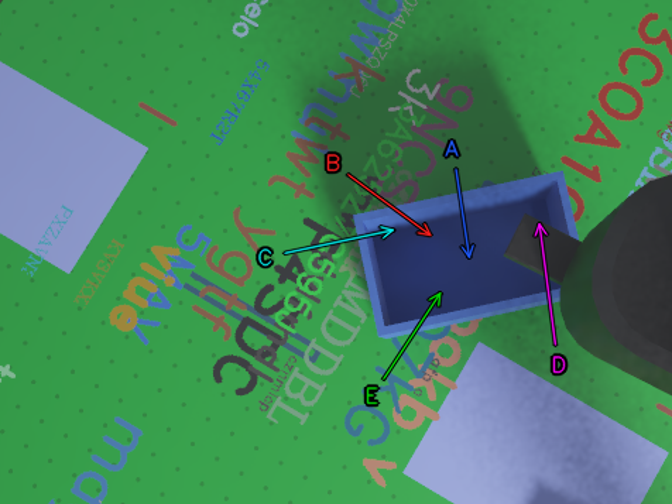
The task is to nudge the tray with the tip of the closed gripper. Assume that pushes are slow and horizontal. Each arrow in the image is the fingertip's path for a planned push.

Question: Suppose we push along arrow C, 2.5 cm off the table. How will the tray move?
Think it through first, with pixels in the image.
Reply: The push goes from [284, 253] to [392, 230].
In the image, it goes mostly right.
The center of mass is at [469, 259].
The push's line passes above the center of mass.
Pushing right, above the center of mass, turns it clockwise.
Answer: It slides, and turns clockwise by about 10° (seen from above).
